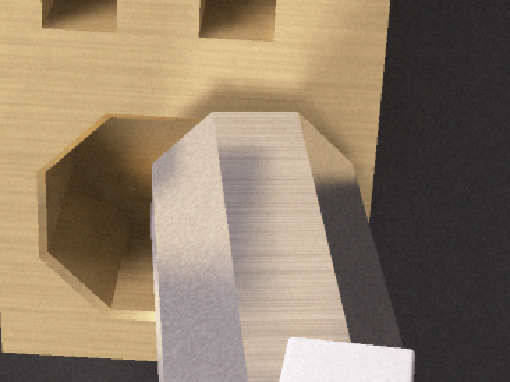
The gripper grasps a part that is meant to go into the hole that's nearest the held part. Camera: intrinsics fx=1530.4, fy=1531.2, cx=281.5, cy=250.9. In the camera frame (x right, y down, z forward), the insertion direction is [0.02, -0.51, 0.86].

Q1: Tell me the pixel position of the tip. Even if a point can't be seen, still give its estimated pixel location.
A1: (250, 196)
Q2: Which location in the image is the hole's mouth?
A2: (155, 222)
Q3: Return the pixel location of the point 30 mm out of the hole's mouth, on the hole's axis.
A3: (130, 349)
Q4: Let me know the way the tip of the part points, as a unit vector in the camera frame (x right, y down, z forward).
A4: [-0.10, -0.54, 0.84]
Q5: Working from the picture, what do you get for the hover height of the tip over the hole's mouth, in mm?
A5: 2.9 mm
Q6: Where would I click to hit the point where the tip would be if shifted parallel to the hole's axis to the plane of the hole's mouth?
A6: (251, 186)
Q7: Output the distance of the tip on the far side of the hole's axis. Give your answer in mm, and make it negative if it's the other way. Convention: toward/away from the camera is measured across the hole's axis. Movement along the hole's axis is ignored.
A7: -7.5
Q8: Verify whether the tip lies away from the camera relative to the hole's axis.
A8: No
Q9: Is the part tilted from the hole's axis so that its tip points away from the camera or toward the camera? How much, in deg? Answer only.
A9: Toward, 1.5°
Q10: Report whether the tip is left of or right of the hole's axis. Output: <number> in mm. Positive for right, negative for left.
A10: 11.9
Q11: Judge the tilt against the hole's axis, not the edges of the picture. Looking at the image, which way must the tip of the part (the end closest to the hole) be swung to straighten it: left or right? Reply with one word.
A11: right
